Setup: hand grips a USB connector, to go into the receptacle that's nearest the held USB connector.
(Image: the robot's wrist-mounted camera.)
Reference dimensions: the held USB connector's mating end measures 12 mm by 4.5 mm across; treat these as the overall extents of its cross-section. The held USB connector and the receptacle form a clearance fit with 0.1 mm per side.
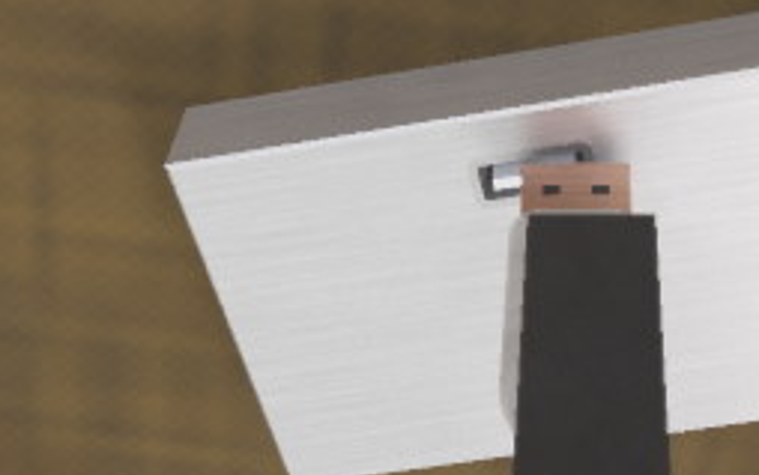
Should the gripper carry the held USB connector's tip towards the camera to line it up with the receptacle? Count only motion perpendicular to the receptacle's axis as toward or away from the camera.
No

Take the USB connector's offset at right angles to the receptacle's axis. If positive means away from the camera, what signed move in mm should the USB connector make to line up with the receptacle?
+1.3 mm

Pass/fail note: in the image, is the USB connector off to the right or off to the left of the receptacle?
Off to the right

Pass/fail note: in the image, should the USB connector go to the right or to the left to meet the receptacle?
To the left
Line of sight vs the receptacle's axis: 33°
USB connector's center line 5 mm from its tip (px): (576, 204)
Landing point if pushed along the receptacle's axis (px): (576, 167)
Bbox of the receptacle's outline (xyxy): [476, 149, 589, 201]
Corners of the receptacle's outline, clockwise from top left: (476, 166), (582, 149), (589, 184), (485, 201)

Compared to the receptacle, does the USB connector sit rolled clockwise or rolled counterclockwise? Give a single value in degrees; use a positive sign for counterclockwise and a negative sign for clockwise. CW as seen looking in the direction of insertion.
-10

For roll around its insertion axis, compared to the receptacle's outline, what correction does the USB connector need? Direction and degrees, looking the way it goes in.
Counterclockwise 10°
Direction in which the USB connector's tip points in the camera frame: [-0.01, -0.59, 0.81]
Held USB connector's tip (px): (576, 179)
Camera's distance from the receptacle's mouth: 18.5 cm
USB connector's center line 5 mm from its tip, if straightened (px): (576, 204)

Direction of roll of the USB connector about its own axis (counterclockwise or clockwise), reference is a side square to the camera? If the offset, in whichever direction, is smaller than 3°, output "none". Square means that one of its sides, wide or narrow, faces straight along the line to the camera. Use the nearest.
none

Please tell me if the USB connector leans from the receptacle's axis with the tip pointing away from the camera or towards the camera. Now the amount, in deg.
0°

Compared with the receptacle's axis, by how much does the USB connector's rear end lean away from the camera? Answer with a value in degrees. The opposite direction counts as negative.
0
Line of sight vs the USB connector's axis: 33°
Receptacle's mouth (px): (533, 175)
